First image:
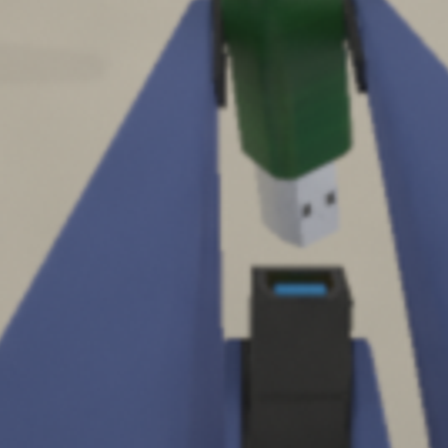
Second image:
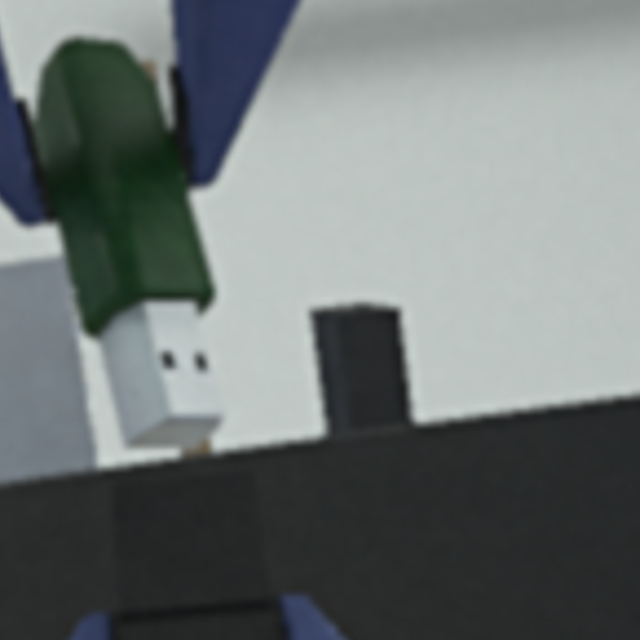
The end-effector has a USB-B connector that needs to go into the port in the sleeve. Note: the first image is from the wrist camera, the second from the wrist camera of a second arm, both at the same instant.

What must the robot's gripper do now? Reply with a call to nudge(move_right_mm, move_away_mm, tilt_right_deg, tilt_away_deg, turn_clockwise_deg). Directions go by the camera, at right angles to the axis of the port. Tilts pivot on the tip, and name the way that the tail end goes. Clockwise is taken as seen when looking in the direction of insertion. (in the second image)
nudge(-0.1, 1.1, 8, 19, 30)

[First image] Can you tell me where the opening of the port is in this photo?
[300, 283]

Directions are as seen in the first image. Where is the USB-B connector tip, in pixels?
[304, 225]

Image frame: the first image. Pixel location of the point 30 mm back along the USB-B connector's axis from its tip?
[283, 17]

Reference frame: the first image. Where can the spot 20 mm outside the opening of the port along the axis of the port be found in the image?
[306, 135]

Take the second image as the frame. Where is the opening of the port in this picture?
[186, 516]

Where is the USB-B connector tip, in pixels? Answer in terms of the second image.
[179, 434]

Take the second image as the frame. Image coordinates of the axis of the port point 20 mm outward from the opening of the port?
[170, 349]

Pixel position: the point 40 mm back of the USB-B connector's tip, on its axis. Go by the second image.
[88, 78]

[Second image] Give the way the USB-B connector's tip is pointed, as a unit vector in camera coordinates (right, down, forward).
[0.22, 0.94, -0.26]

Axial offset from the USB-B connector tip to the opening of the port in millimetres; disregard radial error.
8.5 mm

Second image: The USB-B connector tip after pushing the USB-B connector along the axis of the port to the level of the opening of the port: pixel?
[187, 508]

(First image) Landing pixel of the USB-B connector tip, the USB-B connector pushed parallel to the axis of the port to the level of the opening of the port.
[302, 287]
